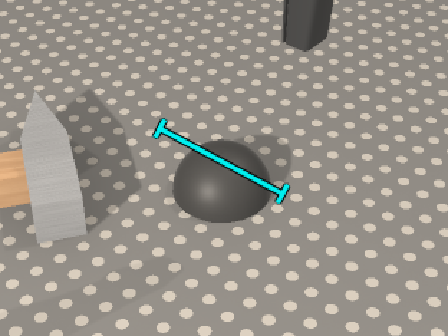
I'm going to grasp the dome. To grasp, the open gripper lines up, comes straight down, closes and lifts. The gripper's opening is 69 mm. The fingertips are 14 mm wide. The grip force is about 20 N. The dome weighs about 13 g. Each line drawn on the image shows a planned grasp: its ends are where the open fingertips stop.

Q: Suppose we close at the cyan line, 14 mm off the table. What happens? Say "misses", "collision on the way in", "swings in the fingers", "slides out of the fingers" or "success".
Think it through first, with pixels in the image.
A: Open fingertips: (159, 128) and (282, 193)
Way in: clear.
The fingers overlap it by 7 mm from their tips.
They meet a corner or a slope.
That's too steep for friction to hold.
Answer: slides out of the fingers
